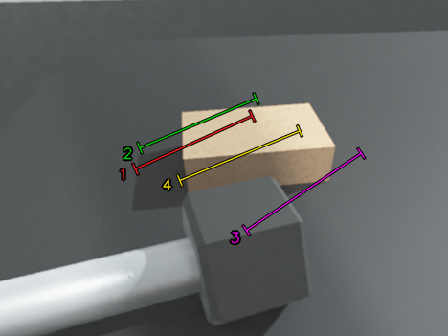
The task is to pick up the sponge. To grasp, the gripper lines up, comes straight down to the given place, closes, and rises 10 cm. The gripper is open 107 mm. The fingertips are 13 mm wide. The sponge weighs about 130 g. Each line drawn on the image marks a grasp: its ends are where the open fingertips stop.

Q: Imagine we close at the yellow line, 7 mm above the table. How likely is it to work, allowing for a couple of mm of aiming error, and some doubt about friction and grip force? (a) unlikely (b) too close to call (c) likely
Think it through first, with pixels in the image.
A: Open fingertips: [179, 180] and [299, 131]
Way in: a finger hits the sponge at [308, 109].
Answer: a
